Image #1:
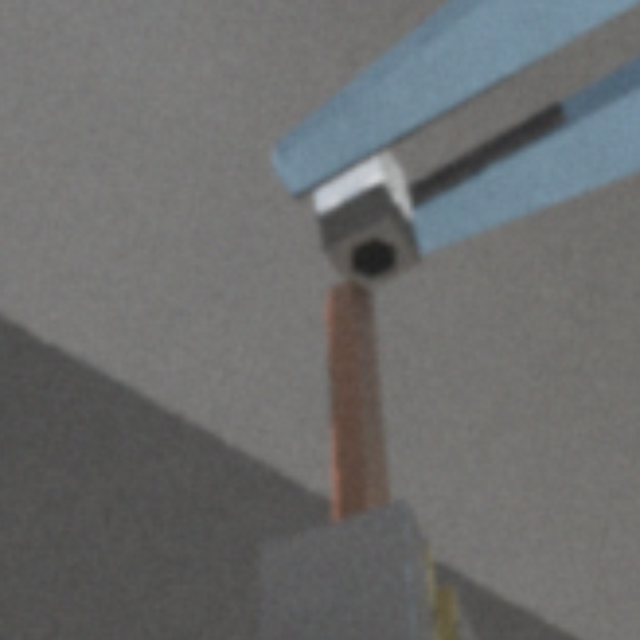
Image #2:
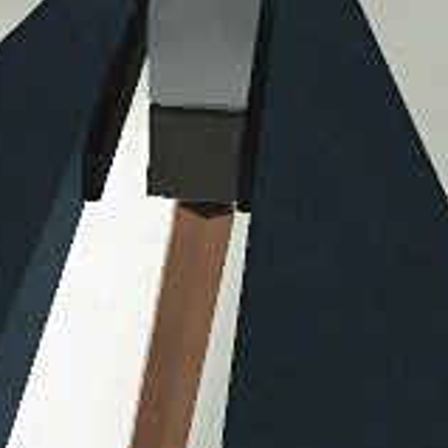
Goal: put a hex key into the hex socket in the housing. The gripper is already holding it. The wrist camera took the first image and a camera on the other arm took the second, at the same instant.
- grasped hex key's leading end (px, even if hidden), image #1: x=349, y=298
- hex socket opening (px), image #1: x=373, y=259
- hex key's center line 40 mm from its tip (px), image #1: x=360, y=482
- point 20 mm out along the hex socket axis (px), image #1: x=390, y=353
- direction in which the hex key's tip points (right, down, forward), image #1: [-0.03, -0.62, 0.78]
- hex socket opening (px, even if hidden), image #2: x=204, y=172
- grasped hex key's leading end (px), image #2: x=206, y=196
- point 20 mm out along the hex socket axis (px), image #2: x=199, y=342
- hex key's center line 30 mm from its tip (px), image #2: x=159, y=429
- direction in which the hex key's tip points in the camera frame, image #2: [0.17, -0.92, -0.36]
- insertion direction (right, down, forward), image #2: [0.02, -0.93, -0.36]
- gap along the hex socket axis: 5.6 mm
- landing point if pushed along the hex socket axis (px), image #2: x=207, y=147
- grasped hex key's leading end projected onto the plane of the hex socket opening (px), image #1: x=345, y=273
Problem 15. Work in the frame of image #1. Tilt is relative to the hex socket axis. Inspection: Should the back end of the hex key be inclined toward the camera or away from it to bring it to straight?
The back end should be inclined 8° away from the camera.
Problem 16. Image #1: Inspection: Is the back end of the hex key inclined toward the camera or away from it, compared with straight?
The back end is inclined 8° toward the camera.
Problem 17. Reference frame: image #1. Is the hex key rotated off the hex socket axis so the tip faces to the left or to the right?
right
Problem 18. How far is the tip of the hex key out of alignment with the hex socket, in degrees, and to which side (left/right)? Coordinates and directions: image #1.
3 degrees, right
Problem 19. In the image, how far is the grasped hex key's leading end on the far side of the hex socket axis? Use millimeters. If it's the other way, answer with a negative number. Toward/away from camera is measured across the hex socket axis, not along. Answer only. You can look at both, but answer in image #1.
1.6
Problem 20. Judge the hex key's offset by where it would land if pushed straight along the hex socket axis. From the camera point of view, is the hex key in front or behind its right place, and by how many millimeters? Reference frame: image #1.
Behind, 1.6 mm
